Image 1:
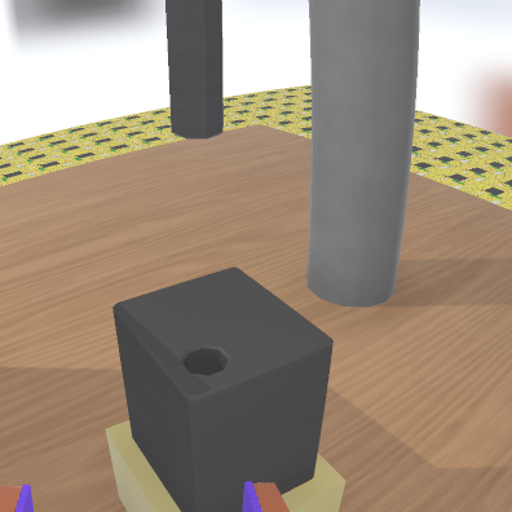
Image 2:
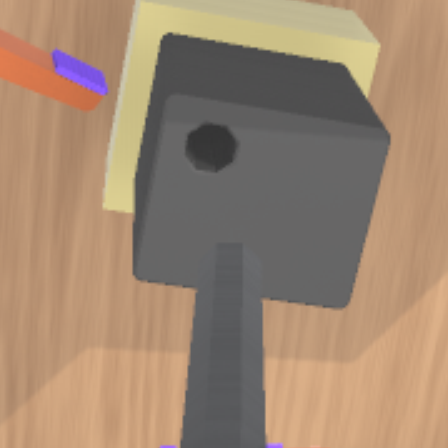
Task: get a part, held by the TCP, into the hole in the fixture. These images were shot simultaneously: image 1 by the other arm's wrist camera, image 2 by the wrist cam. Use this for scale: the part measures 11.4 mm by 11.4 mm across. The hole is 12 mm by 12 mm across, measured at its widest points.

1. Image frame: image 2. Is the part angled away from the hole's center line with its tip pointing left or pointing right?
right

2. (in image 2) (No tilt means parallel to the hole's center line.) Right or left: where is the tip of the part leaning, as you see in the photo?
right

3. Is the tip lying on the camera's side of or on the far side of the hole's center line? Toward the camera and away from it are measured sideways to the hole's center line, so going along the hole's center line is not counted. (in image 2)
far side

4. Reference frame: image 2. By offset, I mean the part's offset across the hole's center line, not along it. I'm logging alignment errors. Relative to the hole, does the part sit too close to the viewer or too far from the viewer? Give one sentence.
It sits too far from the viewer.

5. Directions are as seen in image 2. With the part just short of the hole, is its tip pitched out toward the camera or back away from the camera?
Back away from the camera

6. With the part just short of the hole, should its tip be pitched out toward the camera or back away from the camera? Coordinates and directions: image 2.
Out toward the camera

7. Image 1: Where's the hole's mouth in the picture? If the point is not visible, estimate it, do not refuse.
[205, 359]

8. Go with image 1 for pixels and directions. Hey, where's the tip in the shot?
[197, 131]

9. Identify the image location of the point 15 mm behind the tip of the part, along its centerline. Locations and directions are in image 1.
[196, 67]

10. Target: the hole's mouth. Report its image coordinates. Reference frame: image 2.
[210, 149]

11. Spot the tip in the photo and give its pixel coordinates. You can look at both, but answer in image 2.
[230, 270]

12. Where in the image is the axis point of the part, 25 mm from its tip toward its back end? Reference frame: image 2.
[227, 333]

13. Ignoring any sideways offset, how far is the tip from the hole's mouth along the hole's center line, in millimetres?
63.7 mm

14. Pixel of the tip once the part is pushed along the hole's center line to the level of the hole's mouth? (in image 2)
[209, 152]

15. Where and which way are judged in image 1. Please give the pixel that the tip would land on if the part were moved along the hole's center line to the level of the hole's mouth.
[208, 358]
